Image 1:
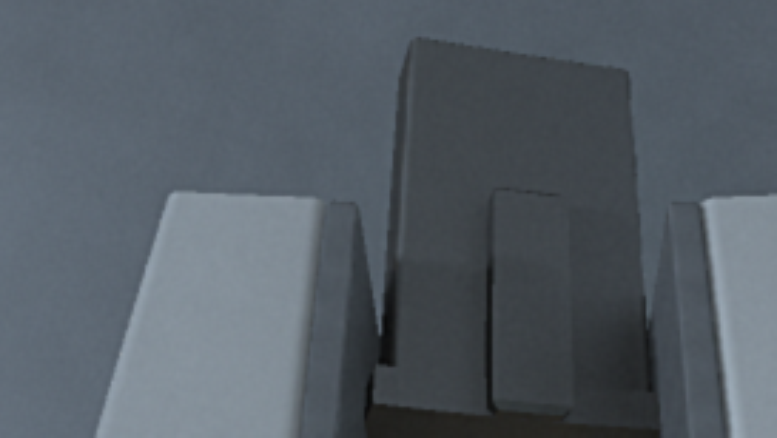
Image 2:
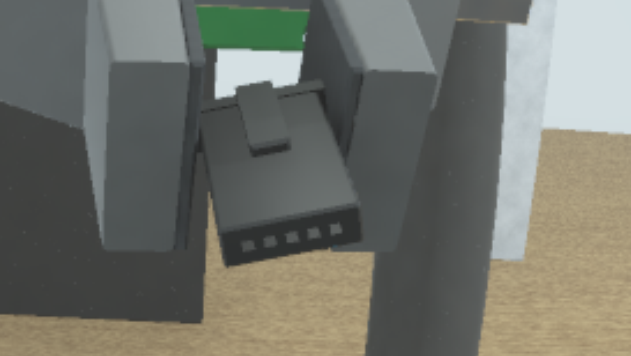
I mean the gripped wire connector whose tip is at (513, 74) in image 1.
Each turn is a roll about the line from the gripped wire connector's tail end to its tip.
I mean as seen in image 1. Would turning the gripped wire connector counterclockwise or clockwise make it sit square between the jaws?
counterclockwise

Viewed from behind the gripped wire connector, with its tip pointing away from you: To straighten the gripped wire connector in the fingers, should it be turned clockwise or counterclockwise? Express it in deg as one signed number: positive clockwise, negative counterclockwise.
-14

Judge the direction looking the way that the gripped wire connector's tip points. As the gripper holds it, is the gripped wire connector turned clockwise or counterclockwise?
clockwise

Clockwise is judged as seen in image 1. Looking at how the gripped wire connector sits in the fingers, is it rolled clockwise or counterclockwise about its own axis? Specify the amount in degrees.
clockwise, 14°
